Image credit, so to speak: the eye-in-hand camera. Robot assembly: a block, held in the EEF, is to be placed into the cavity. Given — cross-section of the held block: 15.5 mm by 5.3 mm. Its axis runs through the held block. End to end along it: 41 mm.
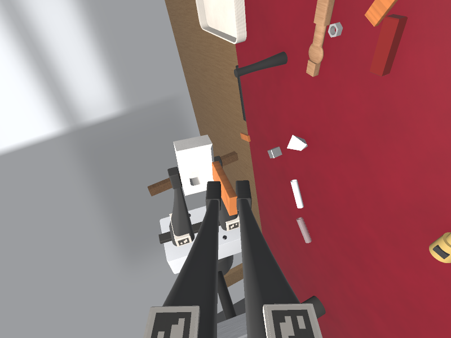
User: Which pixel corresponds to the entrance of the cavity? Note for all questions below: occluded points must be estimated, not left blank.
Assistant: [195, 175]
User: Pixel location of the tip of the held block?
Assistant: [215, 170]
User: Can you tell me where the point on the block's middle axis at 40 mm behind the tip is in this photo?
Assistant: [233, 205]
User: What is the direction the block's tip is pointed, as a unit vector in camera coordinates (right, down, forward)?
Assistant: [-0.30, -0.56, 0.77]
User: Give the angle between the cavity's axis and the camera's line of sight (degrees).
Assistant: 39 deg
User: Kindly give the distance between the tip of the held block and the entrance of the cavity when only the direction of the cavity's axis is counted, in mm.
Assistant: 24.0 mm
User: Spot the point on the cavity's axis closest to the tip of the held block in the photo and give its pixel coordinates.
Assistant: [201, 193]
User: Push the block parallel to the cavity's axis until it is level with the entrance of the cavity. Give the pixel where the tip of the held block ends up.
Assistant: [207, 153]
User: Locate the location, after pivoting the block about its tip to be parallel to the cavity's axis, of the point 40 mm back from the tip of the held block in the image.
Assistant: [233, 206]
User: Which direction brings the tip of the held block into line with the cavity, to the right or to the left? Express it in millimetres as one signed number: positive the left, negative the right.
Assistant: 16.8
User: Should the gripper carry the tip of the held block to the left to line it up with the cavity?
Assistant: yes
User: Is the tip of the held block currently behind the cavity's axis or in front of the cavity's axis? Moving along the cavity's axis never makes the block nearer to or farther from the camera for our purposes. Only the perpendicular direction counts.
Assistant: in front
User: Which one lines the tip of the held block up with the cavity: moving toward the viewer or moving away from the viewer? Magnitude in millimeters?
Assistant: away, 16.5 mm
